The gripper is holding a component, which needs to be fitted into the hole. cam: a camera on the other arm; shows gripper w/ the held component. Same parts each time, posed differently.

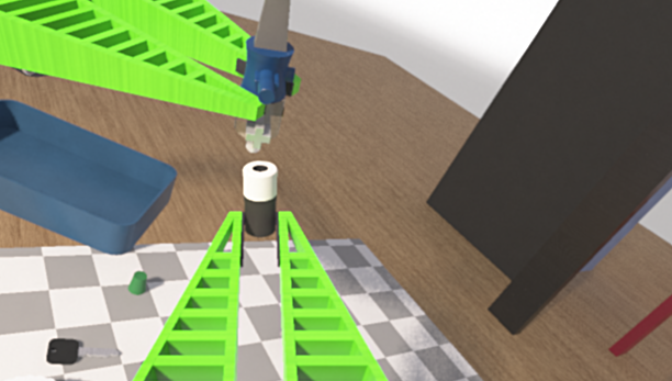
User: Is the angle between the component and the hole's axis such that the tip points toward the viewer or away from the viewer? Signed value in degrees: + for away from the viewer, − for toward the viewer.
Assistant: +11

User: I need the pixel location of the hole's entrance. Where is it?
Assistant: [260, 168]

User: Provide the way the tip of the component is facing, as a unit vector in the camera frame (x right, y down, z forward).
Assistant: [-0.15, 0.70, 0.70]

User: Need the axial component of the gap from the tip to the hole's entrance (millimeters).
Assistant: 5.7

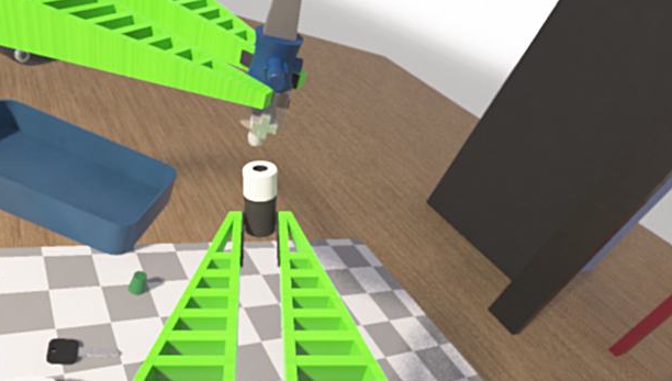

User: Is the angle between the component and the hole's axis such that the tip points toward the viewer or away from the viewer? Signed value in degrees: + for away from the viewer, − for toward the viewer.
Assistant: +8

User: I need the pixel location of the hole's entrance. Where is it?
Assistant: [260, 168]

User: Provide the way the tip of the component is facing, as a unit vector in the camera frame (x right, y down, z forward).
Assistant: [-0.20, 0.73, 0.66]

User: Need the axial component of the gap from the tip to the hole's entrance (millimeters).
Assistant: 8.6

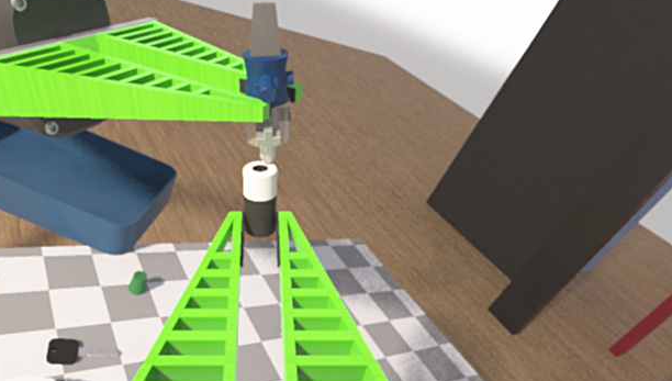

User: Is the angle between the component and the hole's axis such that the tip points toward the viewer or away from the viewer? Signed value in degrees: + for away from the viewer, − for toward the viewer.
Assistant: +3

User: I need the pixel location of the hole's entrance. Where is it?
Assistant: [260, 168]

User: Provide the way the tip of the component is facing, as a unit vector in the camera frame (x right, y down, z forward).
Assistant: [0.03, 0.80, 0.60]

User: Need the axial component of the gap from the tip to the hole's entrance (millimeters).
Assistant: 1.3

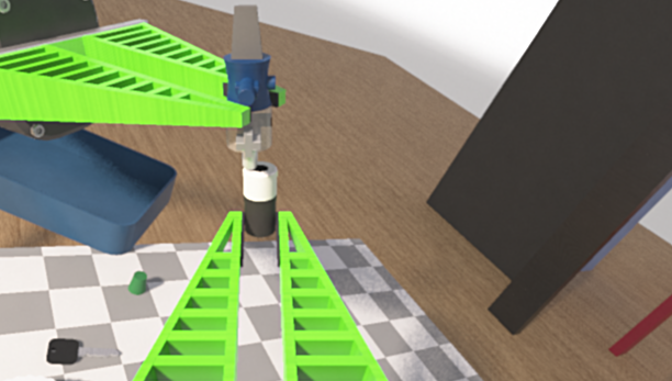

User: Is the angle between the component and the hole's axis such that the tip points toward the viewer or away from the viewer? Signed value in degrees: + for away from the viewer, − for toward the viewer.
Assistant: 0

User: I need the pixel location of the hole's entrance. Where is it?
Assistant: [260, 168]

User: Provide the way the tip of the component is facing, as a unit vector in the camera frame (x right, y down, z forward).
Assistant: [0.01, 0.83, 0.56]

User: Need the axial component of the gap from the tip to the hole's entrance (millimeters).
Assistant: 0.9

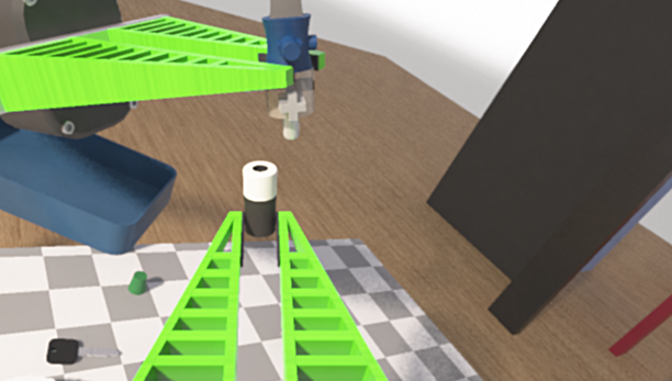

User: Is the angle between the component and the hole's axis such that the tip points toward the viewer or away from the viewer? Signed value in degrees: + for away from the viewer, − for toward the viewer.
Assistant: -3

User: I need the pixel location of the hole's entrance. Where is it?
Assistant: [260, 168]

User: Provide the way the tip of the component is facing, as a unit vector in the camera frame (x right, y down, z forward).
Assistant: [0.08, 0.86, 0.51]

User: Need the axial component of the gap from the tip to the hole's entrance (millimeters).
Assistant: 11.6

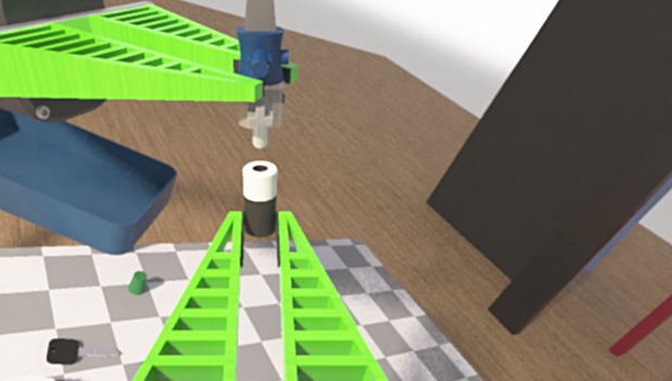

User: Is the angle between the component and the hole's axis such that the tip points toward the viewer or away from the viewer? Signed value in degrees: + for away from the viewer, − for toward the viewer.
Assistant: 0

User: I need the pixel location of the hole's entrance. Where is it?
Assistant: [260, 168]

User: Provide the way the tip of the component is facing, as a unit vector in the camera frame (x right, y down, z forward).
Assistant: [0.00, 0.83, 0.56]

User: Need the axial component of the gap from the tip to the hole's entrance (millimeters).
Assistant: 8.1

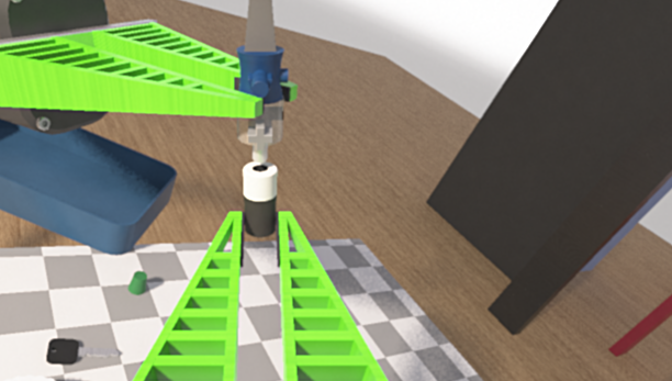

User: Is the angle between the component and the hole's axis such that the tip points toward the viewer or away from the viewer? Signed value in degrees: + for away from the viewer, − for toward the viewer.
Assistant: 0

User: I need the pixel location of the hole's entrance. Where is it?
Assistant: [260, 168]

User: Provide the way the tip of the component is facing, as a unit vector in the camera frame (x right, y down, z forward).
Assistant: [0.00, 0.83, 0.56]

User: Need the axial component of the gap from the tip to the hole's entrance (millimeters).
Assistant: 2.8

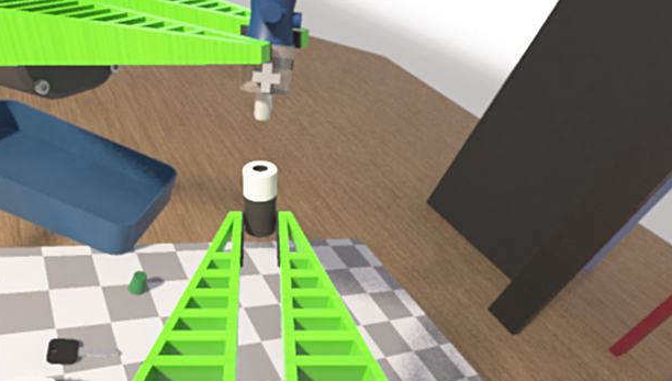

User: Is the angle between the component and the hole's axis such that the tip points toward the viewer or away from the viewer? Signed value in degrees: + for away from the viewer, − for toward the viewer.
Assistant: -10

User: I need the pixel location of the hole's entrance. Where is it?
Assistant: [260, 168]

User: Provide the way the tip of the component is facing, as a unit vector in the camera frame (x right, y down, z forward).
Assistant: [-0.09, 0.91, 0.41]

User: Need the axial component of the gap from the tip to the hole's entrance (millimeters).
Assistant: 19.1
